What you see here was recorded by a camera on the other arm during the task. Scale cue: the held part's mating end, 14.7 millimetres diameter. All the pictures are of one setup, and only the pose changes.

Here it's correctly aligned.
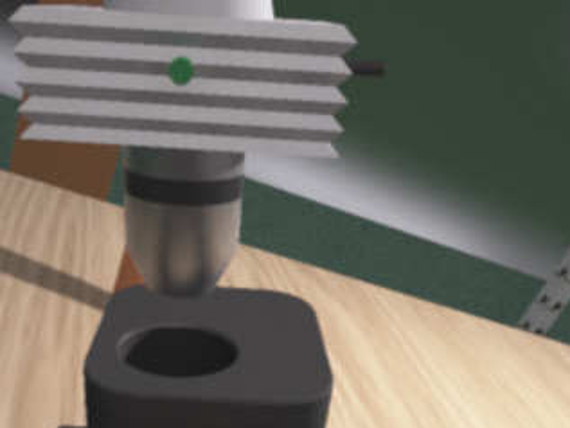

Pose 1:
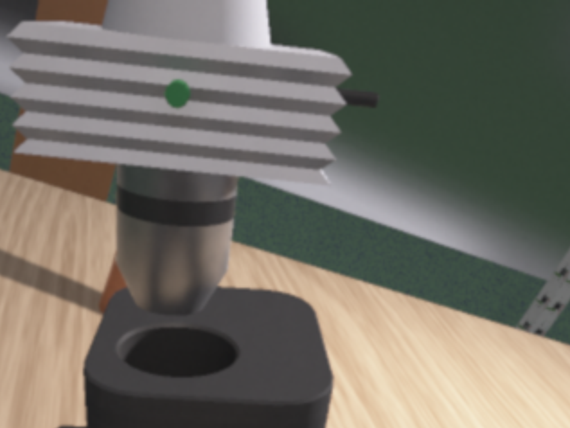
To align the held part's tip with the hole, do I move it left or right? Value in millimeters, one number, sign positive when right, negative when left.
1.4
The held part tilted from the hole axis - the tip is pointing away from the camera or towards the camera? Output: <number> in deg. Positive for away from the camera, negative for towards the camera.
-1
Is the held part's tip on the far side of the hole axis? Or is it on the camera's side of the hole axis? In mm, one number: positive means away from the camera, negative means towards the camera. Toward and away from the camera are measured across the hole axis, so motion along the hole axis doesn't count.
-1.0
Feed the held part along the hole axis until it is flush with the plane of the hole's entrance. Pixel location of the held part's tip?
(168, 350)

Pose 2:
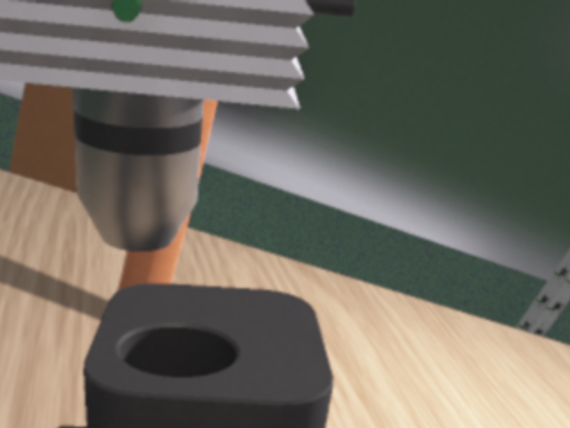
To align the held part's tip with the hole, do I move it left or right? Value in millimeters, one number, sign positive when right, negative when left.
5.7
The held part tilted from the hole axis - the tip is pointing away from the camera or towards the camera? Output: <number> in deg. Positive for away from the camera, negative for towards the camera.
6
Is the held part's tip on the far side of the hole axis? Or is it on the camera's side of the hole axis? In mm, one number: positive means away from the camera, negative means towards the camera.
-0.3
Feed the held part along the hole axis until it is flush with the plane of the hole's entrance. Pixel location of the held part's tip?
(138, 348)

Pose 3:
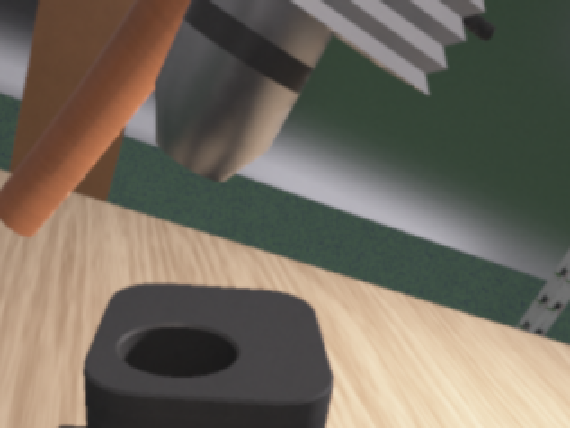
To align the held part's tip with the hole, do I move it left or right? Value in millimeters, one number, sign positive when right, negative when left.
-0.8
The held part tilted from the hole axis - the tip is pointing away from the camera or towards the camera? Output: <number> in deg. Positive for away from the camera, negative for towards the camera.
3
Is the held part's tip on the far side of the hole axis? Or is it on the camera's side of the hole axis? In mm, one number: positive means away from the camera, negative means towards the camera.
-2.2
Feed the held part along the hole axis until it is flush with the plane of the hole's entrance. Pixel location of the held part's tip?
(183, 355)
